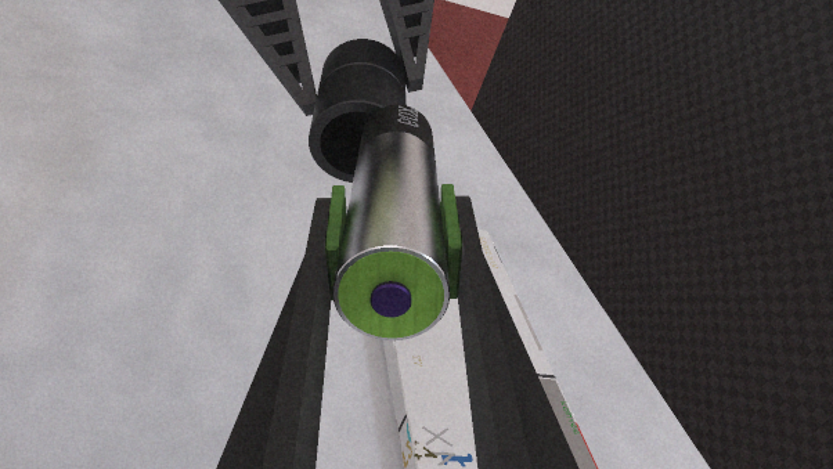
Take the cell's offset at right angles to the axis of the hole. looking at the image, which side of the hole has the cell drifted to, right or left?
right

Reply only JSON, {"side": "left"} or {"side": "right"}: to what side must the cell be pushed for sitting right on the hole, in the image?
{"side": "left"}

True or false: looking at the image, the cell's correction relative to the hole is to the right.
False

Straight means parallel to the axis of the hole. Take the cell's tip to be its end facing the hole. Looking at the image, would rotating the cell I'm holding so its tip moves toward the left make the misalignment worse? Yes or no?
No

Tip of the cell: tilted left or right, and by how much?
Right by 2°

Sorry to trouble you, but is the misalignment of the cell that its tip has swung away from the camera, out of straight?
Yes

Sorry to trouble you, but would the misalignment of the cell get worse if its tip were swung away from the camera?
Yes

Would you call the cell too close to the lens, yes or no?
Yes
